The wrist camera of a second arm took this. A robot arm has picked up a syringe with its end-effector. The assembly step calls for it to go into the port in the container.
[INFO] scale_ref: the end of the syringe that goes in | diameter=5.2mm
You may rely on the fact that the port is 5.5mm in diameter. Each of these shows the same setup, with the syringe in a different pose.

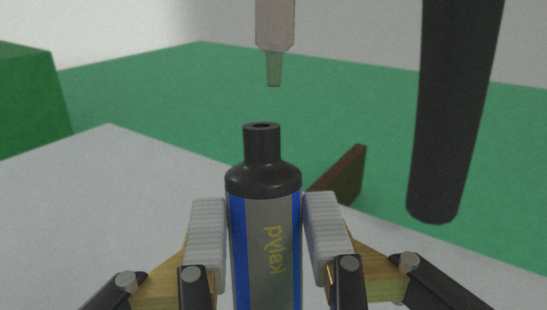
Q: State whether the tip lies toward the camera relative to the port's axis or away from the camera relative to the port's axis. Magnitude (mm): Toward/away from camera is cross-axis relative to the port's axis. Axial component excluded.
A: 6.3 mm away

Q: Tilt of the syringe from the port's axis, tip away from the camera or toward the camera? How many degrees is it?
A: 0°

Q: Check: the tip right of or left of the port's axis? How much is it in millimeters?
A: 4.2 mm right
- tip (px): (273,86)

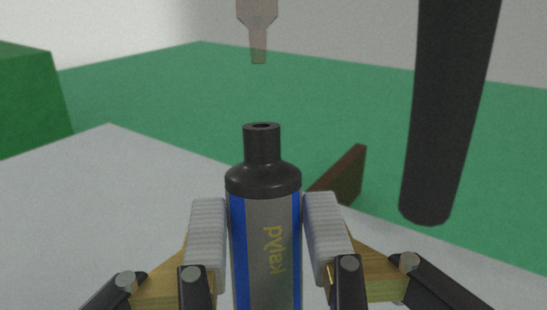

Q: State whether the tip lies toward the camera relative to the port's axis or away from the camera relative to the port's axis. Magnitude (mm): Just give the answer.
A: 0.0 mm

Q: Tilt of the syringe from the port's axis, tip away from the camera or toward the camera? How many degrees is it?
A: 0°

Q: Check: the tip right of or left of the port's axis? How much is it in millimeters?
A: 0.0 mm
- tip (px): (258,63)

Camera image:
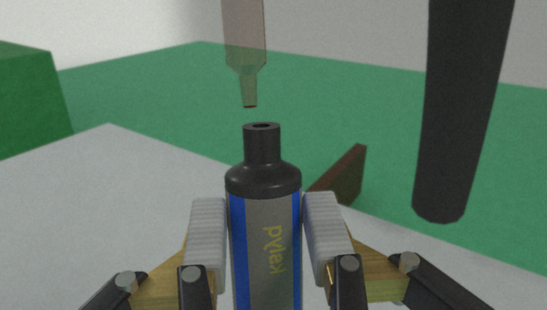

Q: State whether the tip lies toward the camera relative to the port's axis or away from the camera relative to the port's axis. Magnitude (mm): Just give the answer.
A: 0.0 mm

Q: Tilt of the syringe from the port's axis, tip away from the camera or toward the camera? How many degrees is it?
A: 2° away

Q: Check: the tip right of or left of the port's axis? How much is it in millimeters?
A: 3.1 mm left
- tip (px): (250,106)

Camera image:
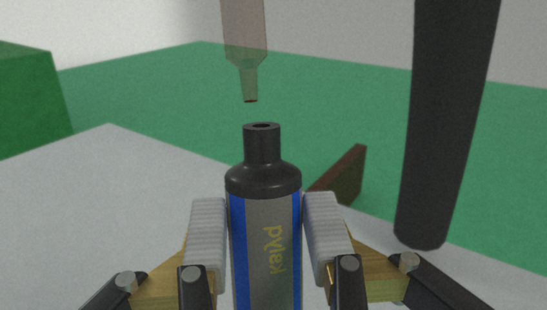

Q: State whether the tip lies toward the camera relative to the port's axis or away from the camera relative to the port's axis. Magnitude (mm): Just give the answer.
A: 2.1 mm toward

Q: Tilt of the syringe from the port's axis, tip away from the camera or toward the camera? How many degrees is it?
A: 3° away

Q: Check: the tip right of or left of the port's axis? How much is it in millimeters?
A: 2.7 mm left
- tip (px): (250,101)

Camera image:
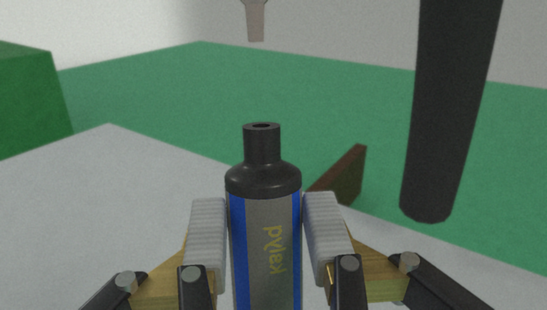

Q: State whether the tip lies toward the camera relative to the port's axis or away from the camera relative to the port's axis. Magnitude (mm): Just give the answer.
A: 3.2 mm toward

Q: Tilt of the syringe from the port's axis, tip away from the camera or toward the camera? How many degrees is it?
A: 0°

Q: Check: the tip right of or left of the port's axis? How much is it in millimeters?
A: 0.5 mm left
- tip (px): (256,42)

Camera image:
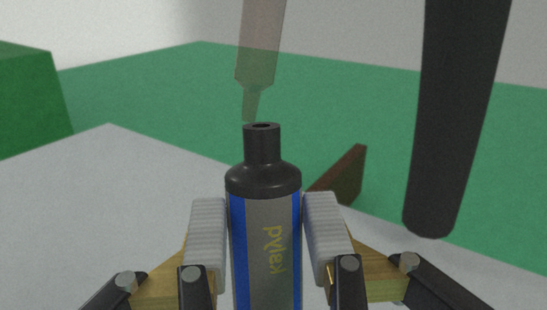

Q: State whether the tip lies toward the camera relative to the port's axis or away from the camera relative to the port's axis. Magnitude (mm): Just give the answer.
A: 2.0 mm away

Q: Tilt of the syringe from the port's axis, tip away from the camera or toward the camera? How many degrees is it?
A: 7° away

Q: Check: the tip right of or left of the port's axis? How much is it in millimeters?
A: 3.8 mm left
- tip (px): (248,120)

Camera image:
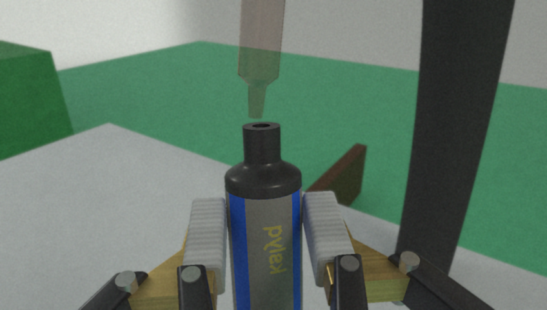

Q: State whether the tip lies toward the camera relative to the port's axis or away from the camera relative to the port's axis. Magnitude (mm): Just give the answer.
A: 0.5 mm toward

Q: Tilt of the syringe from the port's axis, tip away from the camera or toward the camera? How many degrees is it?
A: 8° away

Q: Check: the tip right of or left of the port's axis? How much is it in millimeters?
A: 1.6 mm left
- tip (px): (255,116)

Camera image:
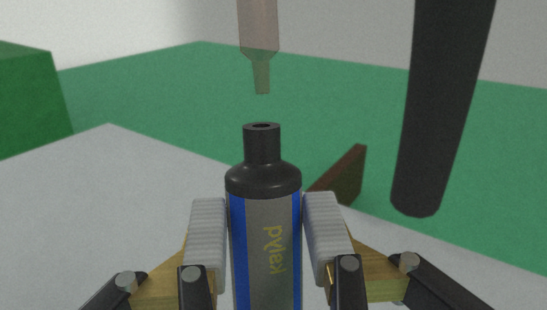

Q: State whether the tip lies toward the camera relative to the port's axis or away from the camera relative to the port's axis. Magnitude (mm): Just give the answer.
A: 2.3 mm away

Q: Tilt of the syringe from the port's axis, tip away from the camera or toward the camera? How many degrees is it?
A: 5° toward

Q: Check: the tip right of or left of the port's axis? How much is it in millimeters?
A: 0.8 mm right
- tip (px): (262,93)
